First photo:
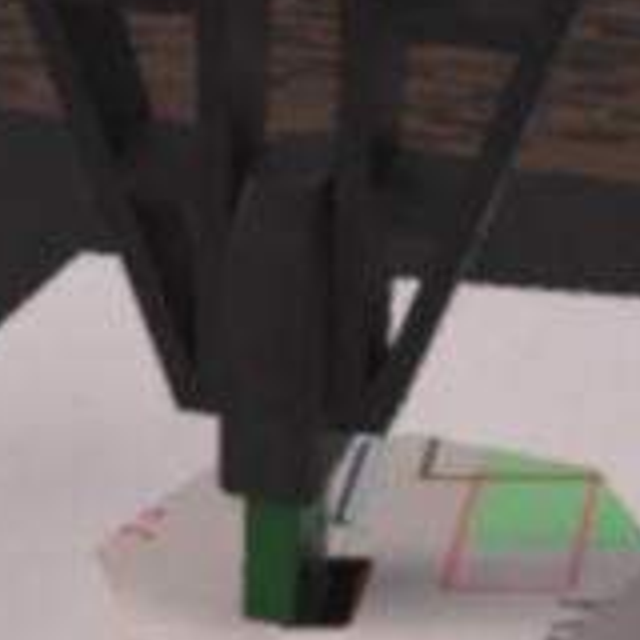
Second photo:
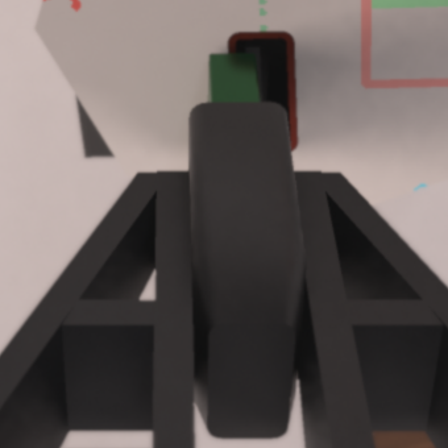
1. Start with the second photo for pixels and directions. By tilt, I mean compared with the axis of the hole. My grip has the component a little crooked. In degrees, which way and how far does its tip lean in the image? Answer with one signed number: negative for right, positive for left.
6°
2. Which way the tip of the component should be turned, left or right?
It should be turned to the right.
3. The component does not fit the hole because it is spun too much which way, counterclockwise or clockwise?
clockwise
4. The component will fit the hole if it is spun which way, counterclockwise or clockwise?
counterclockwise
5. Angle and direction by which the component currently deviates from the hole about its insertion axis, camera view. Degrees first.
5° clockwise
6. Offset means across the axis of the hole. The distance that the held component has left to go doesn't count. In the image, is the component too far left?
Yes
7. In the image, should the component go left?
No
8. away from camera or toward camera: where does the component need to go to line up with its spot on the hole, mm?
toward camera, 1.4 mm
